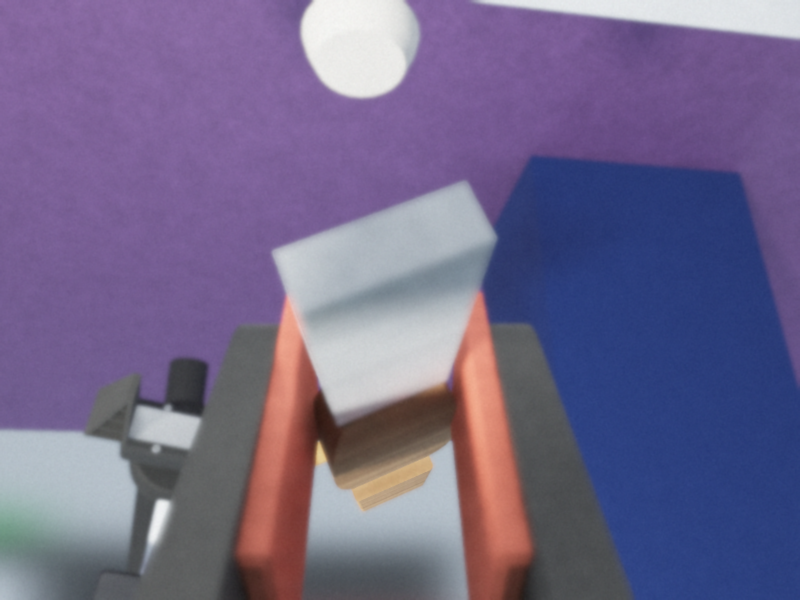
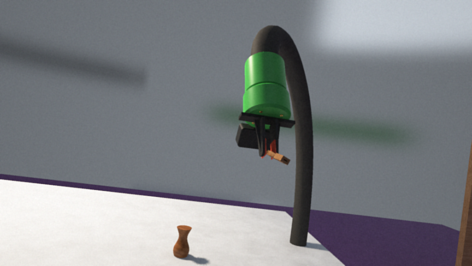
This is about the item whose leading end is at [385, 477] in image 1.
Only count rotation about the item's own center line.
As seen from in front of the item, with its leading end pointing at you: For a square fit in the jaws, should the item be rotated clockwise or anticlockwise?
Anticlockwise
